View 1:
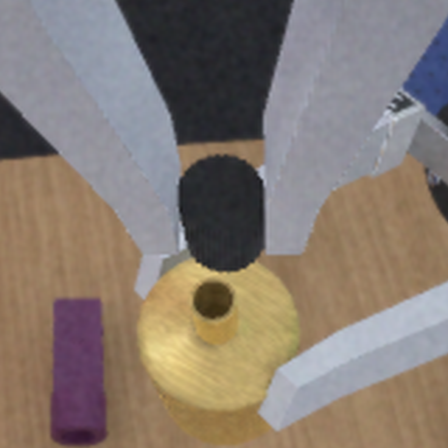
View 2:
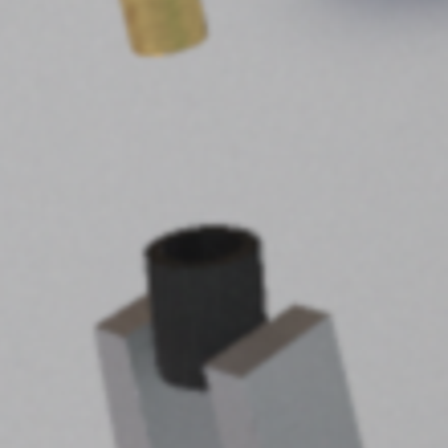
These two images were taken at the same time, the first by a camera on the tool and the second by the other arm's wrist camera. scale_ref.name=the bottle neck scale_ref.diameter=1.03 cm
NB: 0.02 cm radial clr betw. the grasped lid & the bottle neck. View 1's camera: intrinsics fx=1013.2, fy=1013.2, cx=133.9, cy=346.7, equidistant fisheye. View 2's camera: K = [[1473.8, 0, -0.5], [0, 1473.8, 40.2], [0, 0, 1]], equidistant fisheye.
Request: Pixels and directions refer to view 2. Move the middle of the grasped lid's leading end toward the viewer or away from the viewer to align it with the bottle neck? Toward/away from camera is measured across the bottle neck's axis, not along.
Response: away

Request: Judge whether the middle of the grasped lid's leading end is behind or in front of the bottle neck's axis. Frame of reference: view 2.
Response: in front

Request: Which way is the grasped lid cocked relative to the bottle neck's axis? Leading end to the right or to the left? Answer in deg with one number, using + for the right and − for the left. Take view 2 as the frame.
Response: 6

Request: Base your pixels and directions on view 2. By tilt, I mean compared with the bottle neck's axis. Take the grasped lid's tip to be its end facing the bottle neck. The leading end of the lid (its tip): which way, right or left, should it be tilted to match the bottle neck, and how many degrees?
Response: Left, 6°
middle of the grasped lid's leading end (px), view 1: x=226, y=236
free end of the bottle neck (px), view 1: x=212, y=299
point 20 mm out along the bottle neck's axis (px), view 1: x=207, y=271
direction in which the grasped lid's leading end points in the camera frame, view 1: [0.14, 0.35, 0.93]
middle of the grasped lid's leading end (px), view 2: x=202, y=246
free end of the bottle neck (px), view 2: x=170, y=42
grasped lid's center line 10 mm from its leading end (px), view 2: x=209, y=315
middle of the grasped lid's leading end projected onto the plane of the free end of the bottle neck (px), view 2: x=161, y=59
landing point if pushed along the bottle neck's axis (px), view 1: x=230, y=276

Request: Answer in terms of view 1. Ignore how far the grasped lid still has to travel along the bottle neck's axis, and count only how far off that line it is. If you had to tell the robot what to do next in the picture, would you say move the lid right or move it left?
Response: I'd say move it left.

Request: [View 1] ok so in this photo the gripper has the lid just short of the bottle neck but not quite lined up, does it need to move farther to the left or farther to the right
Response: farther to the left
